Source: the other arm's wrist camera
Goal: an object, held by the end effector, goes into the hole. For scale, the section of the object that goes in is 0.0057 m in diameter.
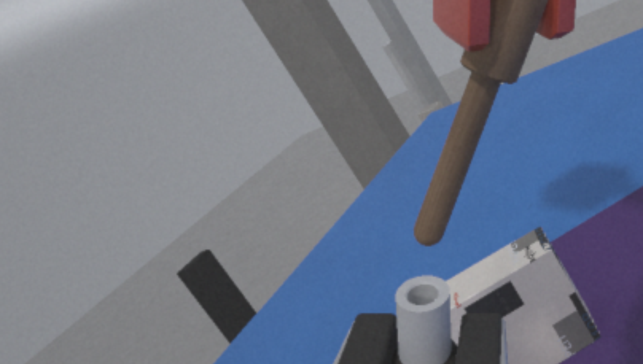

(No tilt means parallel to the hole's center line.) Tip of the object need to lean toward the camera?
No
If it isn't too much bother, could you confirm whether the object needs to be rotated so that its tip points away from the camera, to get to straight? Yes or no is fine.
Yes
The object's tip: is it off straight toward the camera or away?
Toward, by 6°.
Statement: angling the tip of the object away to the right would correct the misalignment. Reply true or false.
true
